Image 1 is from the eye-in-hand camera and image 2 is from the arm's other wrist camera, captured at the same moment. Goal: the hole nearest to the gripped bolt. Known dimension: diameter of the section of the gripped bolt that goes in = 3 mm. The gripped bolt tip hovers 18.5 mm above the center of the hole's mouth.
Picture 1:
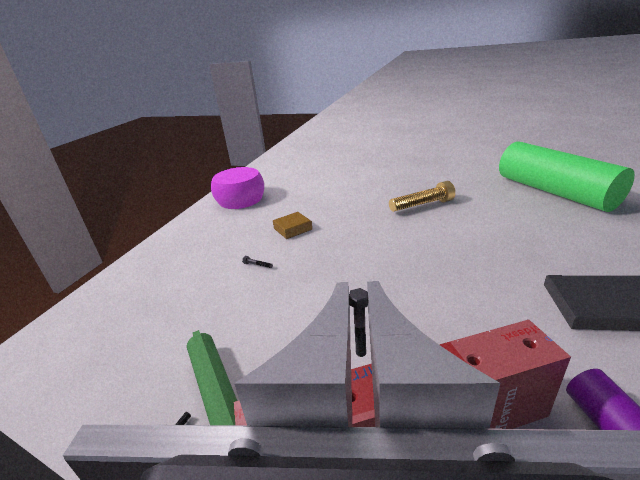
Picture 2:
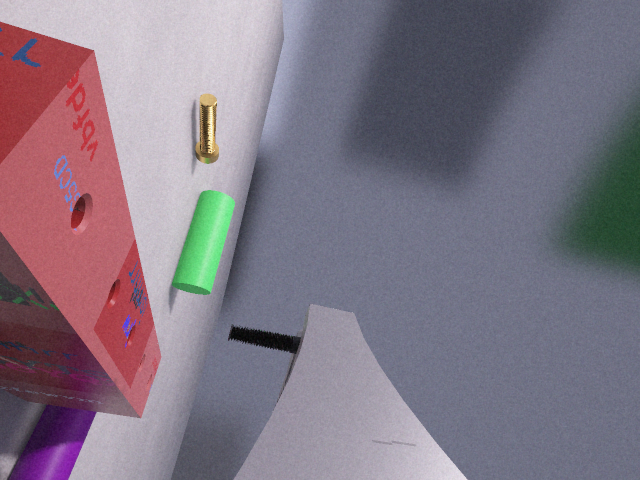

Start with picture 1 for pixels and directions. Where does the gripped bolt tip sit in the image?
[361, 353]

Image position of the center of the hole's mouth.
[350, 396]

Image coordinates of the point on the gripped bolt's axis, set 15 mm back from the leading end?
[359, 311]

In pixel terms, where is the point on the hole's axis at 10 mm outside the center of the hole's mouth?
[348, 373]

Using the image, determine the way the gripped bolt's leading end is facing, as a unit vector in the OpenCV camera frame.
[0.09, 0.85, 0.51]

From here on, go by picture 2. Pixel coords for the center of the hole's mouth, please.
[113, 293]

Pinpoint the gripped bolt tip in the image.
[229, 332]

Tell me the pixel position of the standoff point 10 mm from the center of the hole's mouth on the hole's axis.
[180, 306]

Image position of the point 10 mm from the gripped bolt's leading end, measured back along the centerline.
[287, 343]

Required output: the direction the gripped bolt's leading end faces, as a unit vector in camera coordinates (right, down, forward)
[-0.96, -0.24, -0.17]

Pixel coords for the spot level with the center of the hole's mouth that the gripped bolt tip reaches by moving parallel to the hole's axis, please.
[114, 309]

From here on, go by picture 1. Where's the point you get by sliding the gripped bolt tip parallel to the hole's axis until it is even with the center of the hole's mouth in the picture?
[362, 396]

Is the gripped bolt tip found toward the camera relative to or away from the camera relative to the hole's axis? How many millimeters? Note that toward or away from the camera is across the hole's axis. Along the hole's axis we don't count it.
0 mm

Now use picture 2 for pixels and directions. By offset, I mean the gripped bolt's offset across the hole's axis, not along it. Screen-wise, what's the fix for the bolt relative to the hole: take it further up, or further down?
Take it further up on the screen.
